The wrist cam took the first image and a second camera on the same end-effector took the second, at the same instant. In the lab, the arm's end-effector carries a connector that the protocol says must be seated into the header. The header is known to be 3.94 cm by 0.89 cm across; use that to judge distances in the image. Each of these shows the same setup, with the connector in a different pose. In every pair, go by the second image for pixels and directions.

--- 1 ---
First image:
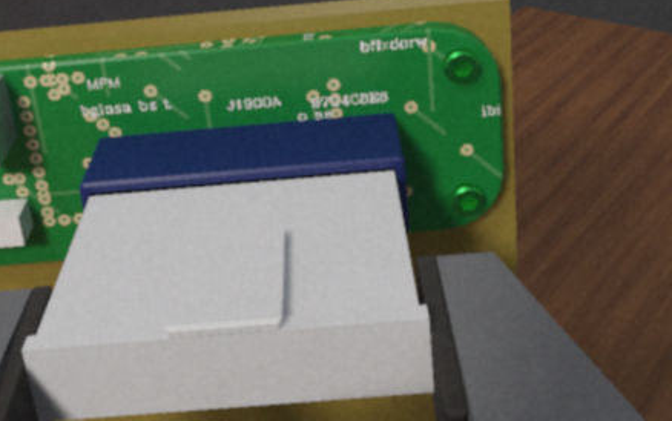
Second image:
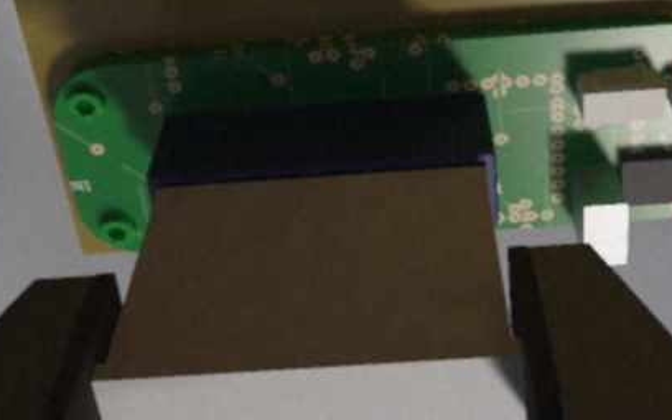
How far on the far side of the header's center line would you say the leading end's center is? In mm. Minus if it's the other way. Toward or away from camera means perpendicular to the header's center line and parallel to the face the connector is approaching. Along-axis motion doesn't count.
0.0
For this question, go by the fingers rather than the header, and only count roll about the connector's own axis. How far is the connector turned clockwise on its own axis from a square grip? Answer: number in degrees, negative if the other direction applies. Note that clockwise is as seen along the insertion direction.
0
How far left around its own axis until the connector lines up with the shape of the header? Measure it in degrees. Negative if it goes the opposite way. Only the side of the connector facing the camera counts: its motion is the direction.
0
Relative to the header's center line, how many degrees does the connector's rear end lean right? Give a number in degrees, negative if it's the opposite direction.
0
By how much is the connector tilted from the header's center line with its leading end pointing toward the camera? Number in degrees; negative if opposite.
0

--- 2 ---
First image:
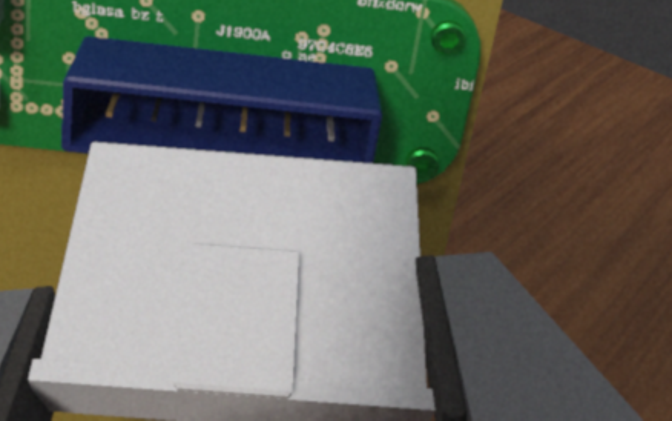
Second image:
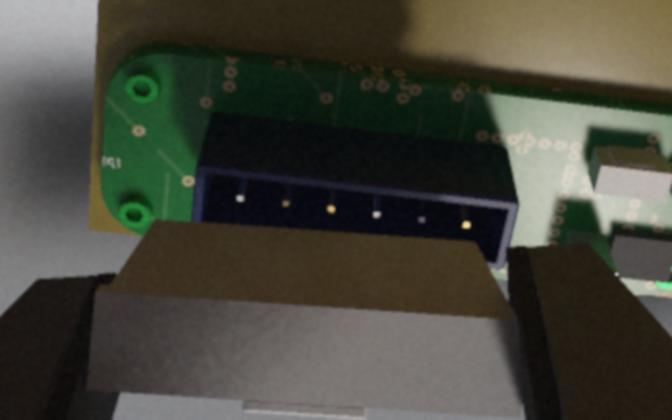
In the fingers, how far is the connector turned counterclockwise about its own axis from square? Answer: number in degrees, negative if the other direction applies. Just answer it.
-9
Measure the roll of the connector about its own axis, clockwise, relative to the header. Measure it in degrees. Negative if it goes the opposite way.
-3
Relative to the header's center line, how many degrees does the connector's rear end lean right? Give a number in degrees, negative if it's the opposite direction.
2
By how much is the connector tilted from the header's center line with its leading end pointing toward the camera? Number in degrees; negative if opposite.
-24

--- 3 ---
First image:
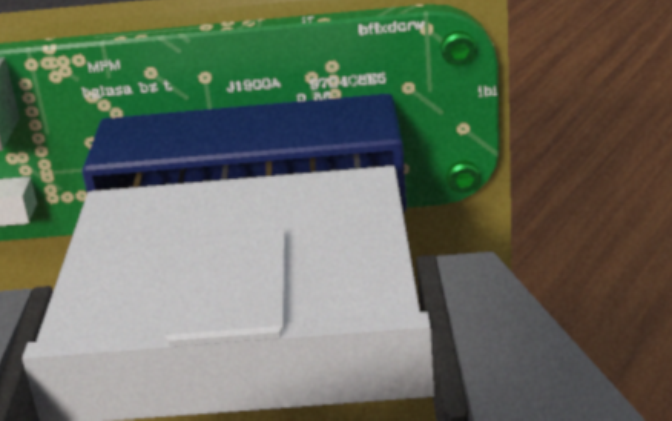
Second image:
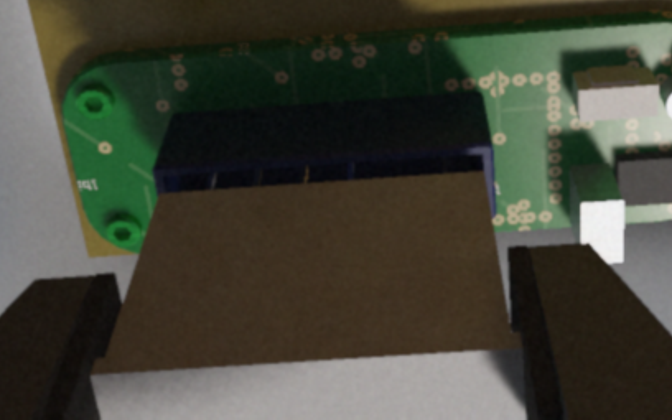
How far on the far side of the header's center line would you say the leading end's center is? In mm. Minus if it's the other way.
0.0
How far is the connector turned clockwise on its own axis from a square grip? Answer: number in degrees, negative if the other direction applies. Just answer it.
0
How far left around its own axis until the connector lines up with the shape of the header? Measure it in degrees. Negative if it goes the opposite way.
0
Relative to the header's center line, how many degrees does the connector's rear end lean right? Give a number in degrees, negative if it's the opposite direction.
0
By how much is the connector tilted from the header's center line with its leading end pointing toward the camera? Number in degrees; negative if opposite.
0
